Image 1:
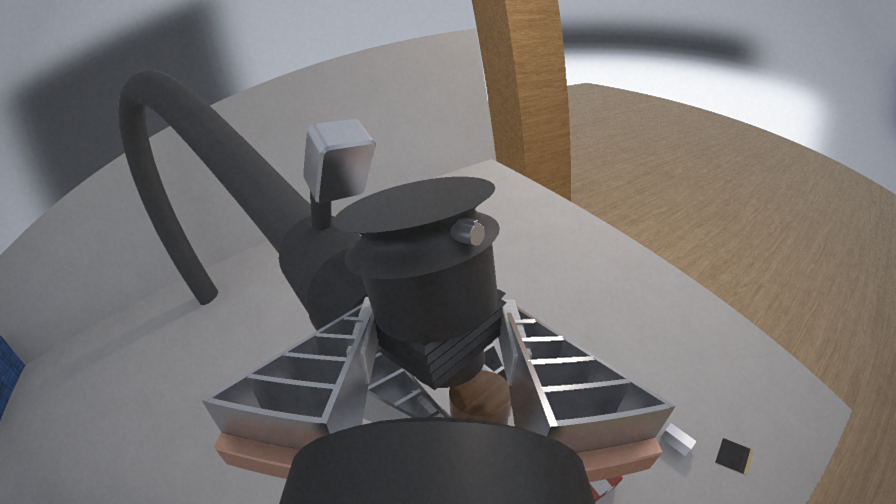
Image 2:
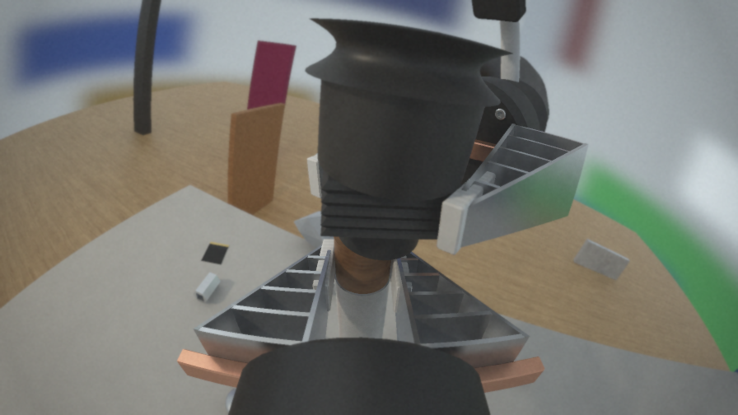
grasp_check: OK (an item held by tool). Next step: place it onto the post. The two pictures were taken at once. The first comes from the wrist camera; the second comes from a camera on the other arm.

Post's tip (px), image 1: (480, 391)
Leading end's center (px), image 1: (448, 361)
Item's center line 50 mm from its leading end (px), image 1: (424, 247)
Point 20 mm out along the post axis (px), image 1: (480, 356)
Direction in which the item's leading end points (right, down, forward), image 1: [0.15, 0.89, 0.42]
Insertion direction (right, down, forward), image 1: [0.05, 0.90, 0.42]
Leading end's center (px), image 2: (378, 230)
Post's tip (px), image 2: (363, 233)
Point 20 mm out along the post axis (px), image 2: (365, 190)
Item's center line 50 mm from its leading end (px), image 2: (403, 87)
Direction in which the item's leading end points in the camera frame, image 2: [-0.12, 0.80, 0.59]
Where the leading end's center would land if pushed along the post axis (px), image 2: (376, 254)
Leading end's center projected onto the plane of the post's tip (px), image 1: (449, 381)
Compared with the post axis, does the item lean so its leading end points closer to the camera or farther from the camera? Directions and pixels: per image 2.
Farther
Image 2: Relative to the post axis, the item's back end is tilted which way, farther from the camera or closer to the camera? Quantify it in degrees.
Closer, 4°
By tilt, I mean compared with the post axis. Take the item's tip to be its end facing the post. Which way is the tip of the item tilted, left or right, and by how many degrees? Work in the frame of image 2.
Left, 5 degrees
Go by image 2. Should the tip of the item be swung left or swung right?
It should be swung right.
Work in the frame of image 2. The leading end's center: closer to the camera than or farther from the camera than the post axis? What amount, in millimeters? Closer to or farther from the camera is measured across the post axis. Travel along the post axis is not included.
Closer, 13 mm
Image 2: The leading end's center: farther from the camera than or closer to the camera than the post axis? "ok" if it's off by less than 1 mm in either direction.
Closer
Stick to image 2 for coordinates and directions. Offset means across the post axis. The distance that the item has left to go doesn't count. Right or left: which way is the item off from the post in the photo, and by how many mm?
Right, 5 mm
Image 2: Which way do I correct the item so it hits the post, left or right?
left
